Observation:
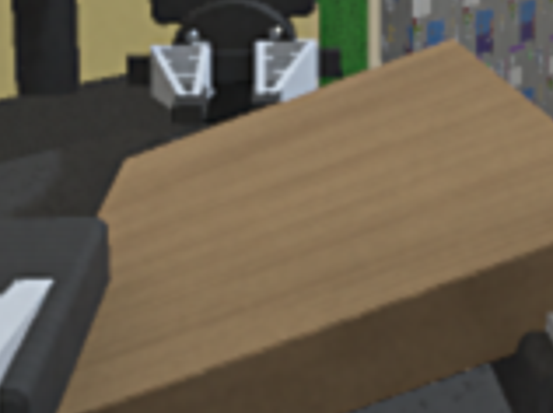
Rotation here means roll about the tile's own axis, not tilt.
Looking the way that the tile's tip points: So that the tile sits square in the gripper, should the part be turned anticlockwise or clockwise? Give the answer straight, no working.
Clockwise
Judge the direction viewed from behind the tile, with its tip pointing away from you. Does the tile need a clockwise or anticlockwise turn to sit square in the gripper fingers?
Clockwise
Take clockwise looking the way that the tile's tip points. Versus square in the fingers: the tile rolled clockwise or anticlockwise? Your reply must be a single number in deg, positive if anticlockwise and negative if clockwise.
19
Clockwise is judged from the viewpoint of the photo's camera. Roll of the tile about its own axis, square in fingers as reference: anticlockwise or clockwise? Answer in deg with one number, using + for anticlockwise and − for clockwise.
19
